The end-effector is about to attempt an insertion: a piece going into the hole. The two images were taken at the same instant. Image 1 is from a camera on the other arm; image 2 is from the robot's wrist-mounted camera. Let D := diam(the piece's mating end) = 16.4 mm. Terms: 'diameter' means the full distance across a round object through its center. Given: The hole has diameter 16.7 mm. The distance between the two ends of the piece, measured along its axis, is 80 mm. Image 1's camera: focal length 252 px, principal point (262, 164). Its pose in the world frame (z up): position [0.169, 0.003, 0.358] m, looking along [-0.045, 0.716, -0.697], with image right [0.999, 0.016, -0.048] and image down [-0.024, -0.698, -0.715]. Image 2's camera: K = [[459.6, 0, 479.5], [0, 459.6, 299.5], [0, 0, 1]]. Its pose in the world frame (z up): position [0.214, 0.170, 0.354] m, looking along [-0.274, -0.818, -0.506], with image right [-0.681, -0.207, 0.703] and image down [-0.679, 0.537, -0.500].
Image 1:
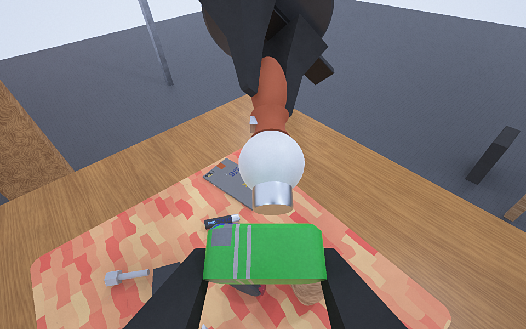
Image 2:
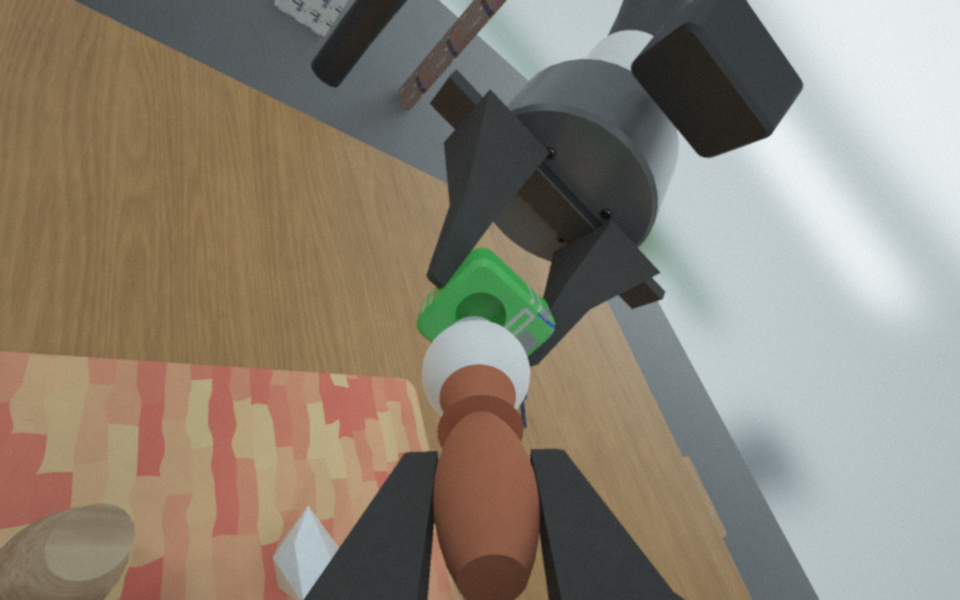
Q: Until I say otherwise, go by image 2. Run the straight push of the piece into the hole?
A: Not yet. Move the piece 3 mm right and 3 mm to the near side. Then guide it straight in.
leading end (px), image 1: (272, 210)
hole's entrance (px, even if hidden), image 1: (275, 233)
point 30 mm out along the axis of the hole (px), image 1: (274, 160)
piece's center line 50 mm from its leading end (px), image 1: (269, 109)
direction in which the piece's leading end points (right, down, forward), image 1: [0.02, 0.90, -0.44]
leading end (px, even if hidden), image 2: (473, 340)
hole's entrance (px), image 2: (480, 316)
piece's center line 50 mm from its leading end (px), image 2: (481, 445)
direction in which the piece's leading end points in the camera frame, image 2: [-0.05, -0.35, 0.94]
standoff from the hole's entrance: 10 mm
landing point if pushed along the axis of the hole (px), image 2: (473, 326)
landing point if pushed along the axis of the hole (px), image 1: (273, 235)
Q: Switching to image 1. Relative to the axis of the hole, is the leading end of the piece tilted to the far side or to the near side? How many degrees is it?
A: far side, 1 degree
